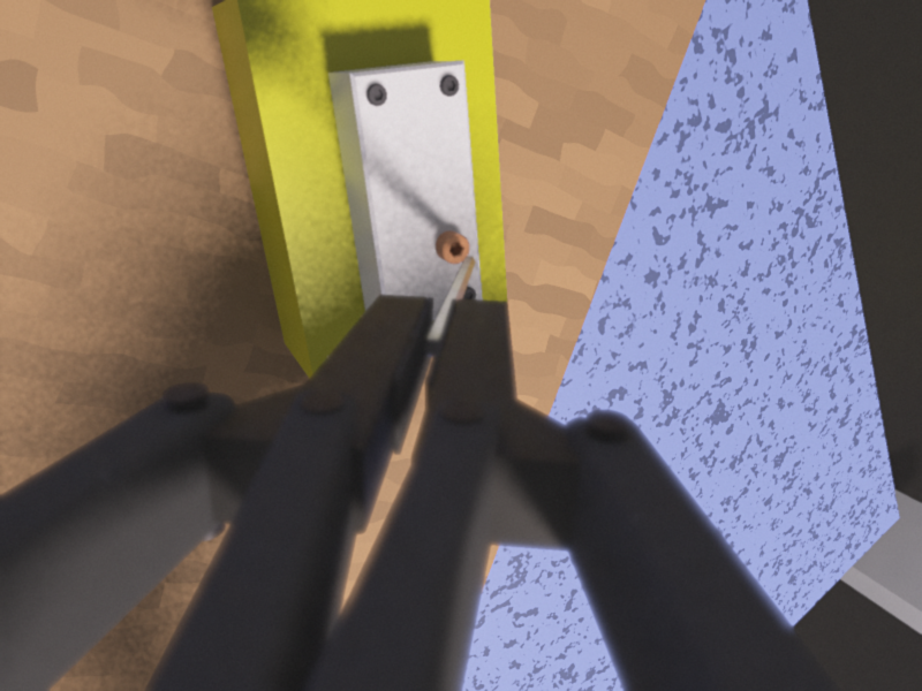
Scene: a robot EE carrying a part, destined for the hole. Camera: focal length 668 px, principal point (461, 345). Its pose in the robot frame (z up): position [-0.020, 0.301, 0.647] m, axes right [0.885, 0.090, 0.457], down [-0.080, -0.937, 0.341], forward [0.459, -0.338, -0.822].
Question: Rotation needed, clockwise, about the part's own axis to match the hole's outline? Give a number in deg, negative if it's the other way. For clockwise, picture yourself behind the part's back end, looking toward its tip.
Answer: -9

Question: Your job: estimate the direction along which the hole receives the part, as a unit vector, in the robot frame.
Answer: [0.00, 0.00, -1.00]

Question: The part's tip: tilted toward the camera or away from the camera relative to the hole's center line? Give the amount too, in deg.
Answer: away, 31°

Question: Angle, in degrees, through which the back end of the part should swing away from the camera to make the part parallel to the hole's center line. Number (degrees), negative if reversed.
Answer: 31

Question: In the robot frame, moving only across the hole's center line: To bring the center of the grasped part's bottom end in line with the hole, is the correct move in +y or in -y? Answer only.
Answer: +y

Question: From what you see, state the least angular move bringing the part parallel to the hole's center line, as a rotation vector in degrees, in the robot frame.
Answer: [2, 32, 0]

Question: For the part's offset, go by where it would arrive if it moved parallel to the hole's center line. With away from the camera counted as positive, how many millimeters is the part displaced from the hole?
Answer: 1.0 mm

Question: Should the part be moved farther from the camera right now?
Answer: No

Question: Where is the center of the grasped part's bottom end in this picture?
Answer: (469, 261)

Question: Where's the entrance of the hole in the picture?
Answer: (456, 249)

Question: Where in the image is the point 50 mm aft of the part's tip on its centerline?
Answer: (450, 305)

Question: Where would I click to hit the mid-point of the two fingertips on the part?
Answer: (442, 327)

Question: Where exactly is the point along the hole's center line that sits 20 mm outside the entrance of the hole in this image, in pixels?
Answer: (493, 267)

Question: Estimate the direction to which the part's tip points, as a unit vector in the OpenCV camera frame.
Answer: [0.09, -0.29, 0.95]

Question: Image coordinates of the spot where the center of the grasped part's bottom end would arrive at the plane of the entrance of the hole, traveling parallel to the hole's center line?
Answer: (457, 255)
